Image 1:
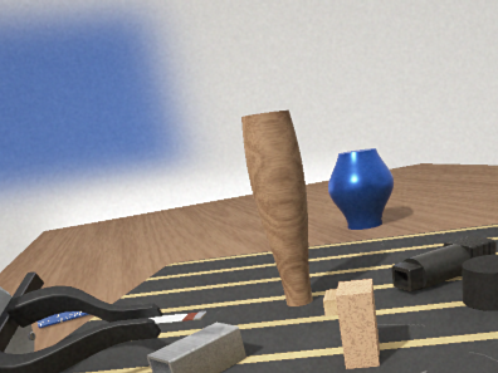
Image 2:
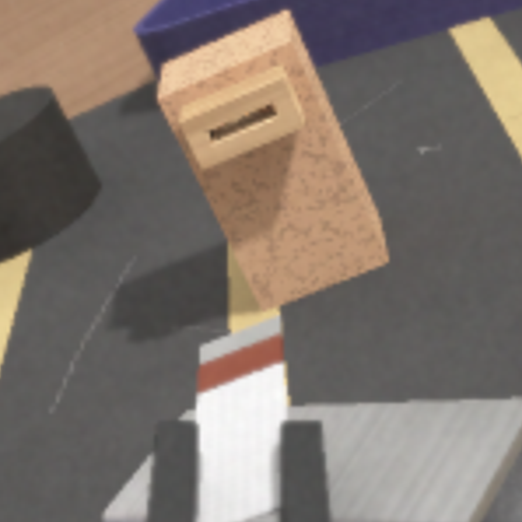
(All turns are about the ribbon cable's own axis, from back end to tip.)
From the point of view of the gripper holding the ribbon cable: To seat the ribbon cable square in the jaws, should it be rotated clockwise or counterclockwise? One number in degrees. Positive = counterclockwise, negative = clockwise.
-24

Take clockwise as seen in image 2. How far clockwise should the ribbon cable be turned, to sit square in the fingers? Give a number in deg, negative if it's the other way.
24

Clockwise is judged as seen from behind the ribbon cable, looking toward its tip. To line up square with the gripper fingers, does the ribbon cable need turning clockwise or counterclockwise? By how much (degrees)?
24 deg clockwise

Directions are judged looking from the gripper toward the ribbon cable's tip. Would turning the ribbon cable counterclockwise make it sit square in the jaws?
No
